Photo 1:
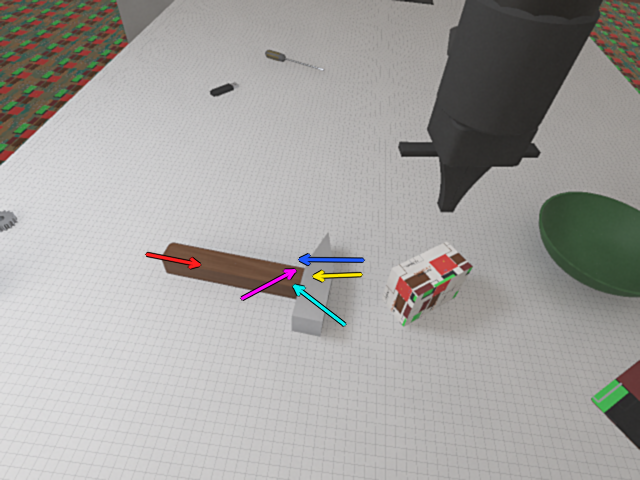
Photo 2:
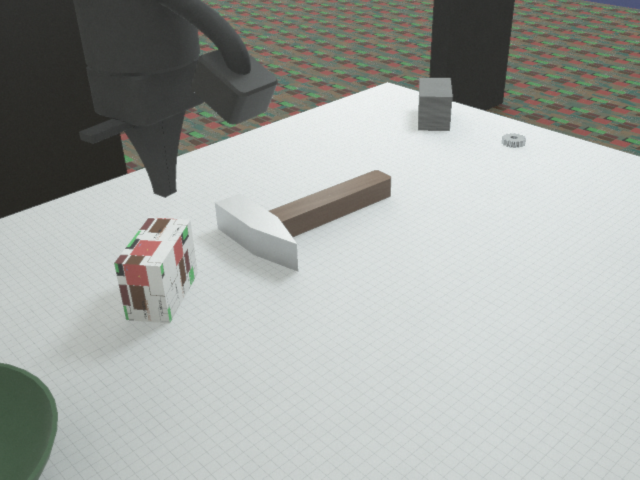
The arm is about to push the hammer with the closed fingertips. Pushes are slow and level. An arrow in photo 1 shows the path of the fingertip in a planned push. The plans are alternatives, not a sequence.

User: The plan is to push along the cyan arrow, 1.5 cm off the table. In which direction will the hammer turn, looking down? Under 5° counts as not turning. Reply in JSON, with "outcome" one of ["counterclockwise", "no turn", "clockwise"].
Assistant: {"outcome": "clockwise"}

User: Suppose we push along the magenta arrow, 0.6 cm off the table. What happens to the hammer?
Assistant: It slides, and turns clockwise by about 45° (seen from above).

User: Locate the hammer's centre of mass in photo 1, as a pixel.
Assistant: [309, 286]
